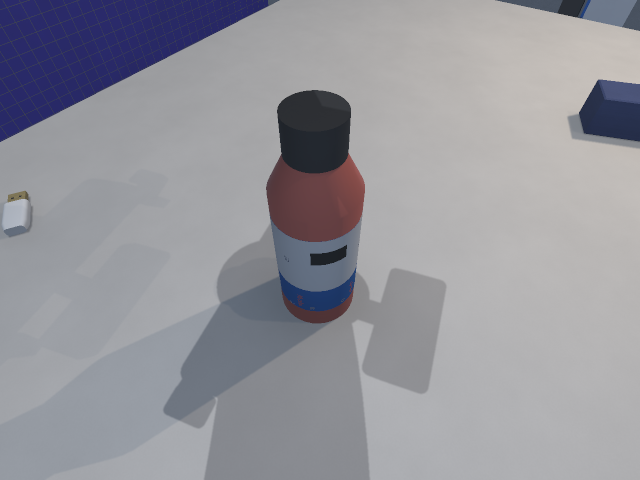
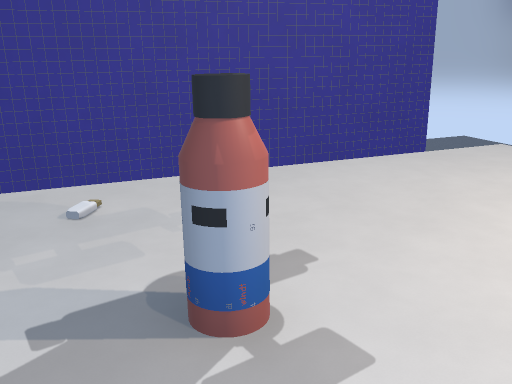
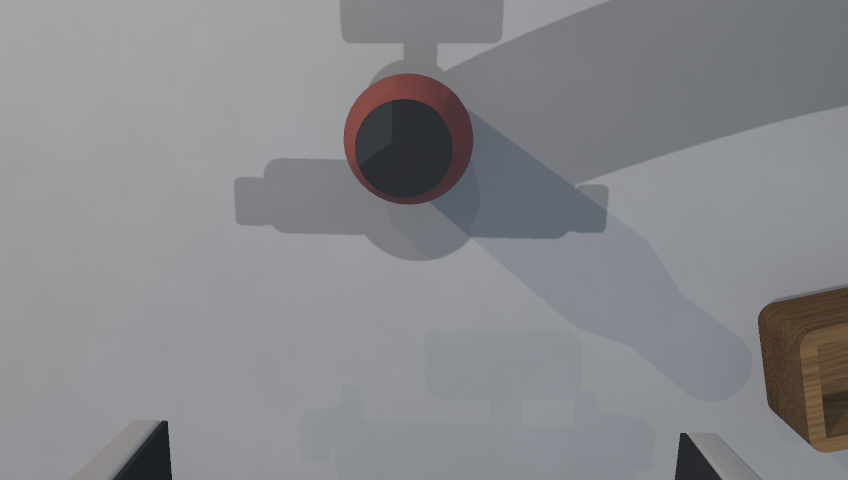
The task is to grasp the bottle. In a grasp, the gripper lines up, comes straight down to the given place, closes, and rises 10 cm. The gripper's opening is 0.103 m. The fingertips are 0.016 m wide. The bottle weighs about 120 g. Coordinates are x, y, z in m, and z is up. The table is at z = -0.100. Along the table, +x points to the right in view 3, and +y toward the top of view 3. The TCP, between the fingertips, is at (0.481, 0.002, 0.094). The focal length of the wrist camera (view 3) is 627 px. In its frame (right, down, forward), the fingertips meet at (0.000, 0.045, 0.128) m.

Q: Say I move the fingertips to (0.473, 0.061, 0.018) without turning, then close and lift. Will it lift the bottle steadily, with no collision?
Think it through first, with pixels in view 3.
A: Open fingertips: (229, 140) and (569, 147)
Their height above the table: 0.118 m
Way in: clear.
The fingers overlap it by 0.011 m from their tips.
Width at the pads: 0.027 m
Once gripped, the pads press on it head-on.
Weight: about 120 g
Center of mass: (411, 135), 0.001 m horizontally from the middle of where it's gripped
The pads can hold that.
Answer: Yes.
